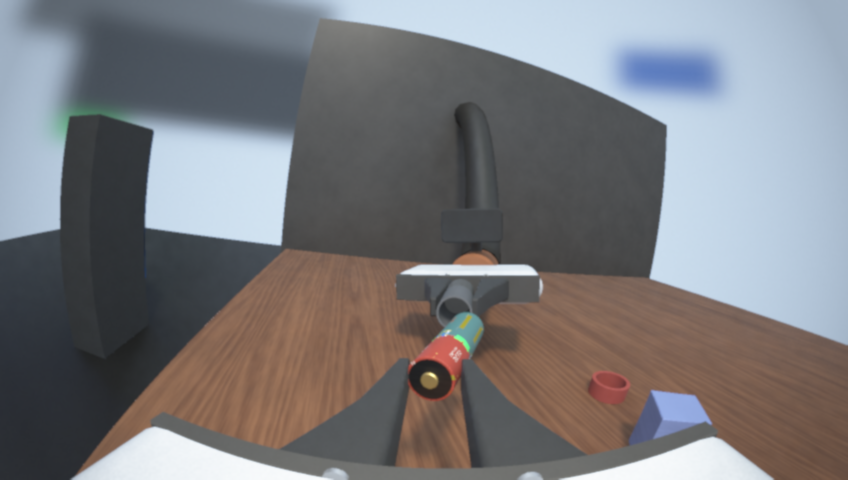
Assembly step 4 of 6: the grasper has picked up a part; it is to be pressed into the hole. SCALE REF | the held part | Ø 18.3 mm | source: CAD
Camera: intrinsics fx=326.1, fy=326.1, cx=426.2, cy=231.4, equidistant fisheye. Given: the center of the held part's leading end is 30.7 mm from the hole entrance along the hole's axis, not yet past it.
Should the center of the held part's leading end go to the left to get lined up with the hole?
yes

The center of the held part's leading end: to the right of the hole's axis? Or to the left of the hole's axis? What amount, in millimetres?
9 mm right

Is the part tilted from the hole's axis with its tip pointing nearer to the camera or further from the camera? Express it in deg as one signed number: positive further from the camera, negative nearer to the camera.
-2

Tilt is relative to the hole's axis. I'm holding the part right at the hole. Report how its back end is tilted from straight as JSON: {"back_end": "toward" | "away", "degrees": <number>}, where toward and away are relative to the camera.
{"back_end": "away", "degrees": 2}

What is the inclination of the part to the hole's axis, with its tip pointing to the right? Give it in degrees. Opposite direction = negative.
9

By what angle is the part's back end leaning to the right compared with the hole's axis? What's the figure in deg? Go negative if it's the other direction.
-9
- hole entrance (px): [454, 313]
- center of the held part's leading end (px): [467, 328]
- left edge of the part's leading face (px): [451, 324]
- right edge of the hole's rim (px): [469, 316]
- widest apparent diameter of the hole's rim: 32 px
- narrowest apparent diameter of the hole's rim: 30 px
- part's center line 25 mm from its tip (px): [456, 343]
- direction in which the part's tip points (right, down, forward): [0.32, -0.01, 0.95]
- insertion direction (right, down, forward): [0.16, -0.01, 0.99]
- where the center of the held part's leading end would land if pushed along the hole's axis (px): [468, 313]
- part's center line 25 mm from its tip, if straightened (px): [464, 344]
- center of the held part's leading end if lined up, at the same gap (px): [449, 327]
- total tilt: 9 degrees
